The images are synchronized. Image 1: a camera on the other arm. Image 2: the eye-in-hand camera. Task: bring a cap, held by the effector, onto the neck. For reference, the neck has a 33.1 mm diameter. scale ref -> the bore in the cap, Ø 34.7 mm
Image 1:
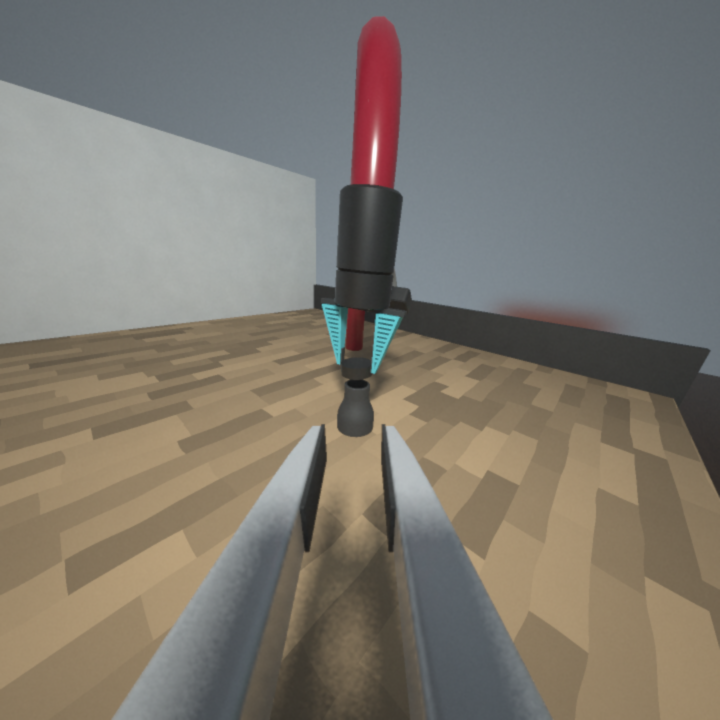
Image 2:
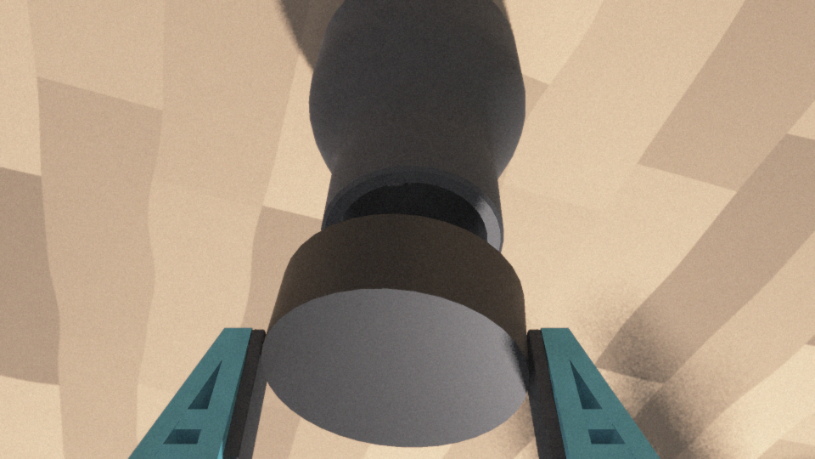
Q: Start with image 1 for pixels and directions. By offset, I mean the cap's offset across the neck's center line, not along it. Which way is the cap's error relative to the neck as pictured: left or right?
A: Left
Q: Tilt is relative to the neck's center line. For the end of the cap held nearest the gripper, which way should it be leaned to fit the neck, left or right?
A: right
